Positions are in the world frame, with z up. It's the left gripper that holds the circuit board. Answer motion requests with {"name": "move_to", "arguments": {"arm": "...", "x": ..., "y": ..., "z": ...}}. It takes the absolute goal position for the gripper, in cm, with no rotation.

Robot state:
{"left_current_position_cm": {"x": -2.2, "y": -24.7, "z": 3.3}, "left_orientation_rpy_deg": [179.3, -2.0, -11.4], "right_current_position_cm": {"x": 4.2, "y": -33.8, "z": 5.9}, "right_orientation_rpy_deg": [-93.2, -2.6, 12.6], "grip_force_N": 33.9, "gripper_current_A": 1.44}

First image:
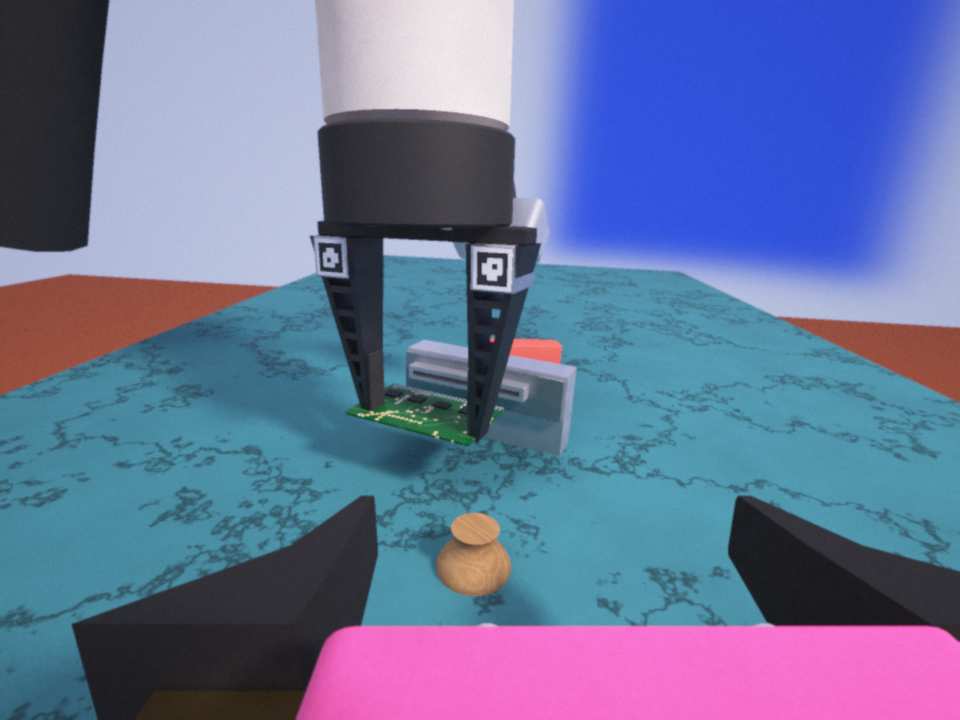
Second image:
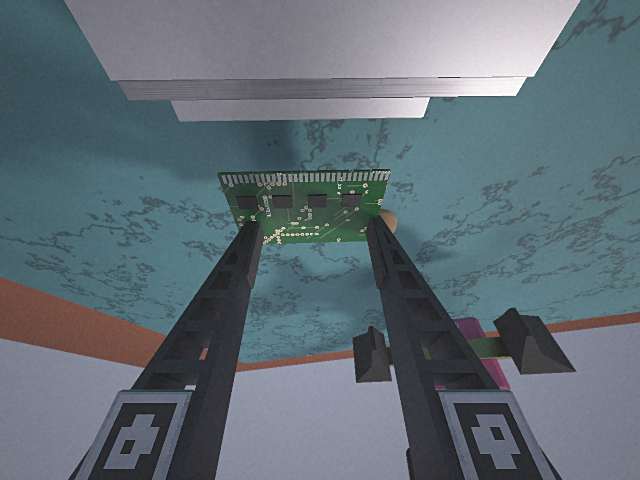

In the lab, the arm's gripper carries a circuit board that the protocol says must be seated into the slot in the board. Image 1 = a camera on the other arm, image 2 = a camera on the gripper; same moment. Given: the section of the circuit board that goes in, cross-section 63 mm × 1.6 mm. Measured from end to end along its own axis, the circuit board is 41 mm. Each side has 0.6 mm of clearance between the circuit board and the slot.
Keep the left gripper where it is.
{"name": "move_to", "arguments": {"arm": "left", "x": -2.2, "y": -24.7, "z": 3.3}}
